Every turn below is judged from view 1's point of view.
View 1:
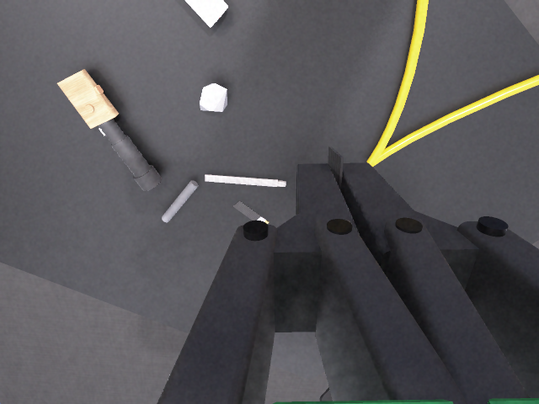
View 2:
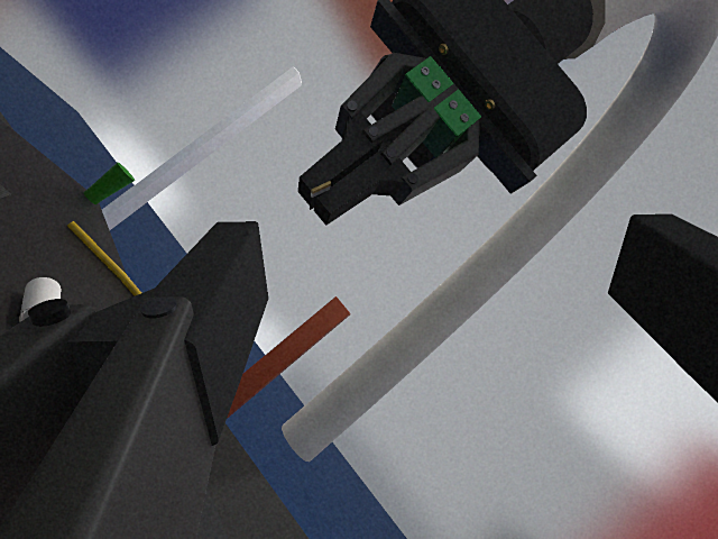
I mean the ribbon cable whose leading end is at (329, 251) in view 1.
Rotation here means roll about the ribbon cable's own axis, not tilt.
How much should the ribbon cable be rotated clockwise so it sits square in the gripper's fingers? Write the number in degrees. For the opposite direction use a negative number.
12.7
